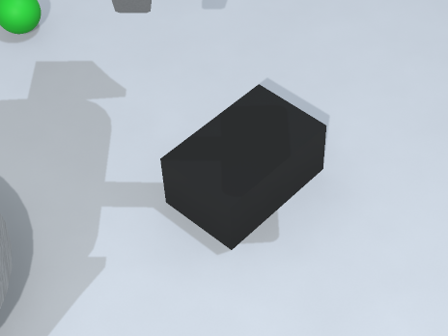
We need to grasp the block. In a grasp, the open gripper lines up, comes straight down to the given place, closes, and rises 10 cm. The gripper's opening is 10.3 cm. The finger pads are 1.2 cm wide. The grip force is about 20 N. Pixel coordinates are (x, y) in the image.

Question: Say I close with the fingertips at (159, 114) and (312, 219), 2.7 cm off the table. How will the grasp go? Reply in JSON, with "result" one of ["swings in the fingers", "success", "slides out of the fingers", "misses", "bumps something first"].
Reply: {"result": "success"}
